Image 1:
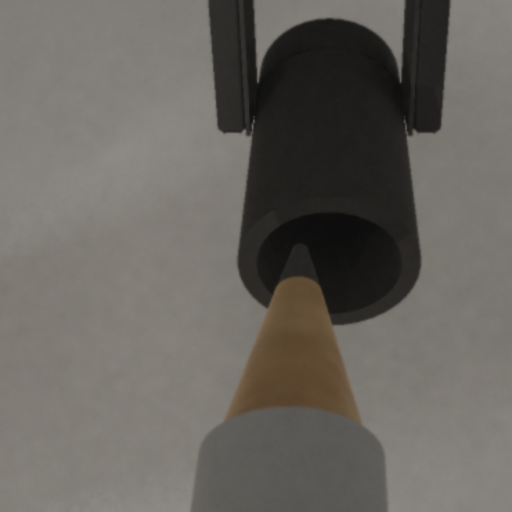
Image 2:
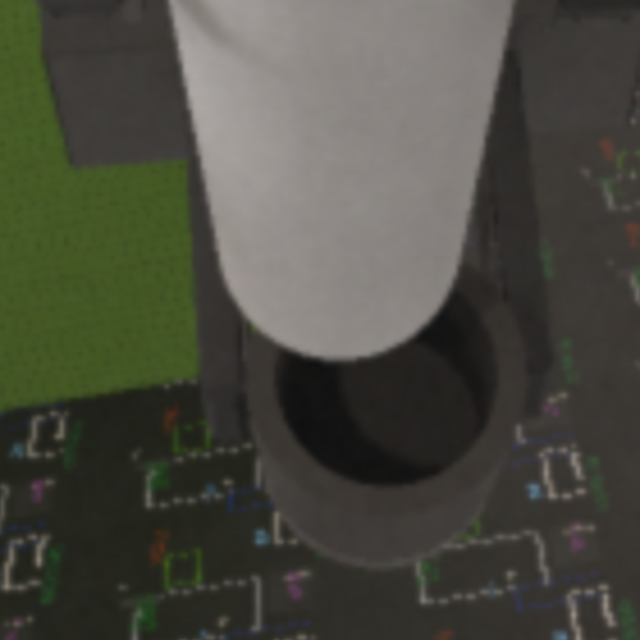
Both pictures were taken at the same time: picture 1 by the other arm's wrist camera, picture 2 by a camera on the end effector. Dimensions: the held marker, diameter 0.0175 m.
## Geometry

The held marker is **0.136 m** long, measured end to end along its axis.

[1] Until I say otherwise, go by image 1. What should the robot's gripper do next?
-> Move the held marker 3.6 mm right and 5.0 mm to the far side. Then slide it straight in.
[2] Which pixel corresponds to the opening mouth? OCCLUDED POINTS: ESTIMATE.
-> (329, 265)
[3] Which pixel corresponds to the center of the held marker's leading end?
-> (300, 248)
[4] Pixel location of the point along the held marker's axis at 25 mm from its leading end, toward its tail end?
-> (293, 433)
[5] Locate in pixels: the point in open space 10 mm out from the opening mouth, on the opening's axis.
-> (329, 328)
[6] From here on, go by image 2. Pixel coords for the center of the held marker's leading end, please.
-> (339, 312)
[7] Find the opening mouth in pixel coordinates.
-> (386, 374)
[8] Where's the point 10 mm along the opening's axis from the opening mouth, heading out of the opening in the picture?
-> (388, 353)
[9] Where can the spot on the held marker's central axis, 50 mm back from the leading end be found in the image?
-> (340, 164)
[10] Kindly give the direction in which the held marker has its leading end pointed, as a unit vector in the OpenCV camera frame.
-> [-0.01, 0.30, 0.96]
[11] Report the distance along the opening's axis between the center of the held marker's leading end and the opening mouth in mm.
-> 2.0 mm
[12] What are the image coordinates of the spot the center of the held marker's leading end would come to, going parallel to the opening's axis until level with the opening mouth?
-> (339, 316)
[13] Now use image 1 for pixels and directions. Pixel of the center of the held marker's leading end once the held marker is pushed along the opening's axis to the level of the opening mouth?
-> (300, 236)
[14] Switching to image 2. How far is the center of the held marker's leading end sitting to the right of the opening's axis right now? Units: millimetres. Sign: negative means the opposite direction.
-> -3.9
